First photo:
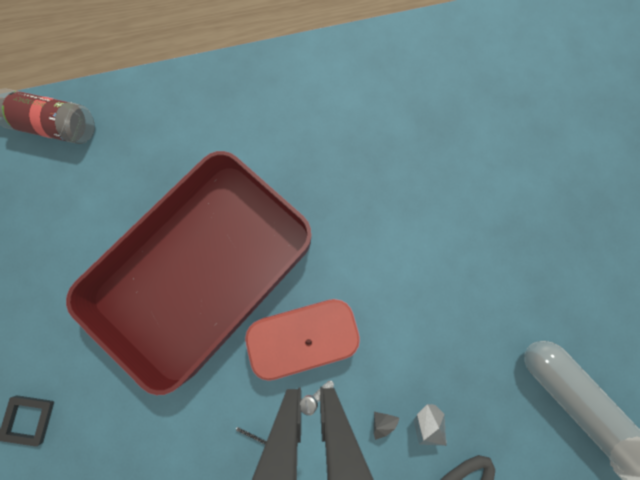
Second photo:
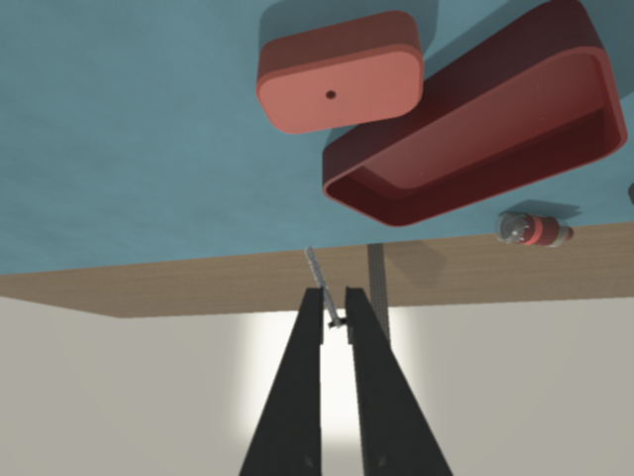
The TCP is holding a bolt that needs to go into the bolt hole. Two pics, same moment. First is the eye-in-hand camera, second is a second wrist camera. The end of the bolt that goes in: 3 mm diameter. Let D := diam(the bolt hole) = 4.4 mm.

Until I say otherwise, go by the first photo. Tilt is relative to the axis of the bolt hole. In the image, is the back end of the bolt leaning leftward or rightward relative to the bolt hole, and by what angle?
Leftward, 20°

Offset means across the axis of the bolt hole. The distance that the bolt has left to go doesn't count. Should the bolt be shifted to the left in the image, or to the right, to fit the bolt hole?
It should be shifted to the left.

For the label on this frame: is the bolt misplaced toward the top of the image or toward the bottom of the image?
Bottom
